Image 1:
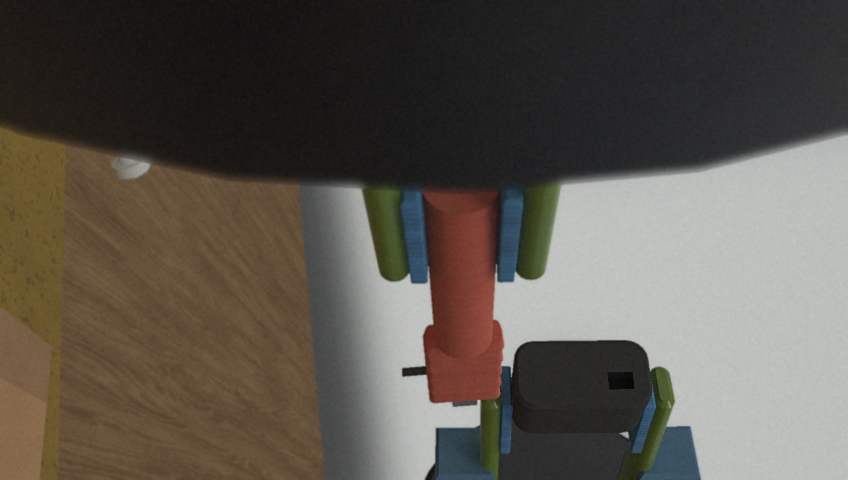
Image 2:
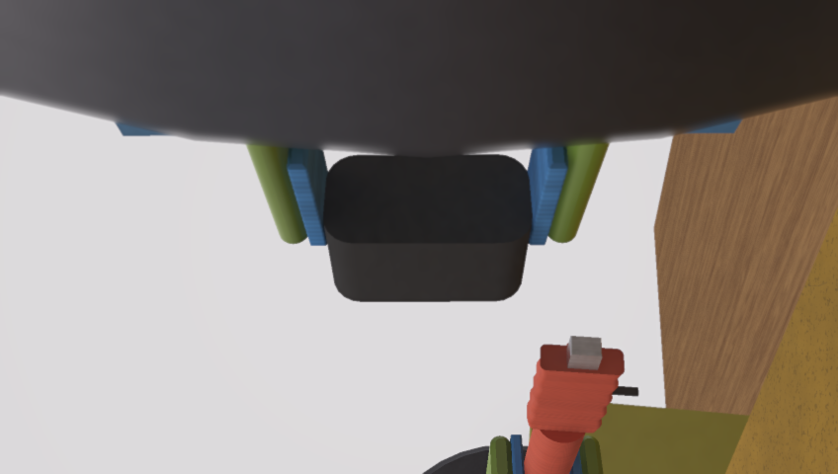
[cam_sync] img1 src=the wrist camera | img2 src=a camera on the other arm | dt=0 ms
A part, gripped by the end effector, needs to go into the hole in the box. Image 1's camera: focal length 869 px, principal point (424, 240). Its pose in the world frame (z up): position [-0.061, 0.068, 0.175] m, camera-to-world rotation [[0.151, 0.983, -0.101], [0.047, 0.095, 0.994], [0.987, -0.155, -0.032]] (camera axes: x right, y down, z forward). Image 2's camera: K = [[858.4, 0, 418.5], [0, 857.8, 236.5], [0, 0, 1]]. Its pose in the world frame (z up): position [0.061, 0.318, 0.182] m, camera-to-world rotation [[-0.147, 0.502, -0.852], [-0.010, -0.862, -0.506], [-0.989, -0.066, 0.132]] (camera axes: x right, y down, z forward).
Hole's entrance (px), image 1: (620, 380)
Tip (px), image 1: (464, 398)
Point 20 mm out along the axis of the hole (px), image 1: (637, 340)
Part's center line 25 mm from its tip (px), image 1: (463, 344)
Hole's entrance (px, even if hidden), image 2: (376, 271)
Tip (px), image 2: (586, 345)
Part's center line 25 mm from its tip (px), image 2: (565, 410)
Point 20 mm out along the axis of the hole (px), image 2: (382, 334)
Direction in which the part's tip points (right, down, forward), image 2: [-0.01, -0.56, -0.83]
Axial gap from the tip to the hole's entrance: 10 mm
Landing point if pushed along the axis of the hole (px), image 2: (596, 313)
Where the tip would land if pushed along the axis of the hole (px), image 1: (464, 415)
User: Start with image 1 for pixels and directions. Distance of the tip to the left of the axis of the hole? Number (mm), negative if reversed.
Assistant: 29
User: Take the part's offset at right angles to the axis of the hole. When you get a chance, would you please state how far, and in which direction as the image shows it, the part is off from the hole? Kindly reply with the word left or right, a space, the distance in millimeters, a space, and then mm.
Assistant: left 29 mm
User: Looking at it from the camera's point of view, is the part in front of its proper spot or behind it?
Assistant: front
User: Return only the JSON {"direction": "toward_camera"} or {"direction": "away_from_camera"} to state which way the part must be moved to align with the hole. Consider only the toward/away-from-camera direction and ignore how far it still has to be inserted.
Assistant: {"direction": "away_from_camera"}
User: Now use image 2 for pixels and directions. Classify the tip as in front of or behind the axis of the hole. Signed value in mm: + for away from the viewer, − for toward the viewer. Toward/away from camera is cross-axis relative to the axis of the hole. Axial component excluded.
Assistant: -3
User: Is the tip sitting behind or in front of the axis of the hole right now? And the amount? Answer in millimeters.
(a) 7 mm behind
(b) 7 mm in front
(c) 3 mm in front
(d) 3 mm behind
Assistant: c
